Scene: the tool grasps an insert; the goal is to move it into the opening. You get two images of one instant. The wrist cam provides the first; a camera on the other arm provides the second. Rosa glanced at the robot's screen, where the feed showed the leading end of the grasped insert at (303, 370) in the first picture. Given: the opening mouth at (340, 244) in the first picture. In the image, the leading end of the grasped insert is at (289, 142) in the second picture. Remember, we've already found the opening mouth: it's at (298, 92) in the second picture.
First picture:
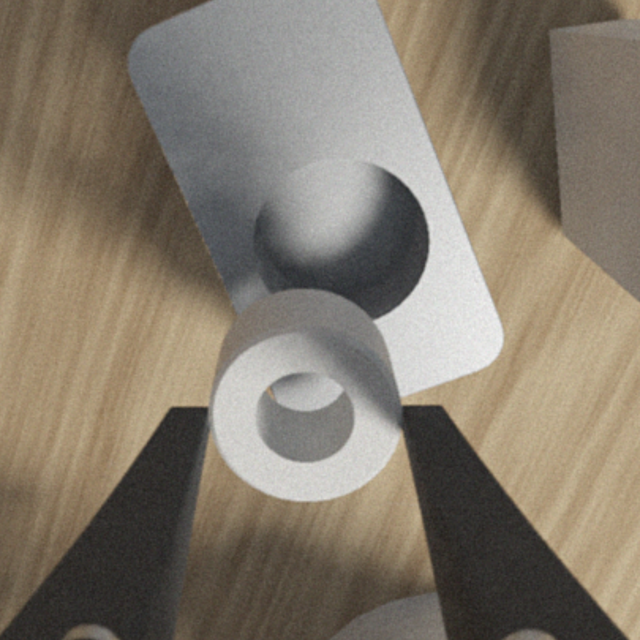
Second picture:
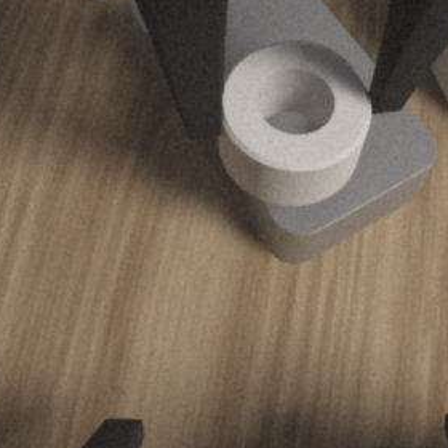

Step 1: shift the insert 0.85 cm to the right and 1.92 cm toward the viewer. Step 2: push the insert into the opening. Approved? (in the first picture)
Yes. It's already straight, so go ahead.
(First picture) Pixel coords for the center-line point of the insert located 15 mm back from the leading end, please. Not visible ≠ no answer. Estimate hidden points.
(304, 414)
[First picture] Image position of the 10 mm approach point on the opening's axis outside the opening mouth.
(344, 262)
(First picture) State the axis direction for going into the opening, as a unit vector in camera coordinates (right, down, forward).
[0.06, -0.21, 0.98]
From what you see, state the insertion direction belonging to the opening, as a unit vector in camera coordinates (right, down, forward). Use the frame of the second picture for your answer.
[-0.03, 0.44, 0.90]
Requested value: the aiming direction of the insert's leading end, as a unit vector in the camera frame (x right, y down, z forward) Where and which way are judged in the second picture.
[-0.03, 0.44, 0.90]
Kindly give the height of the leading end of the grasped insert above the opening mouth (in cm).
1.10 cm
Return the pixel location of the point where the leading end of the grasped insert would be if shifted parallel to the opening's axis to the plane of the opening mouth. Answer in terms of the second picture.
(285, 166)
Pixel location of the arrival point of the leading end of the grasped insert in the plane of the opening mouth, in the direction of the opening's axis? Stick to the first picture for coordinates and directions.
(303, 343)
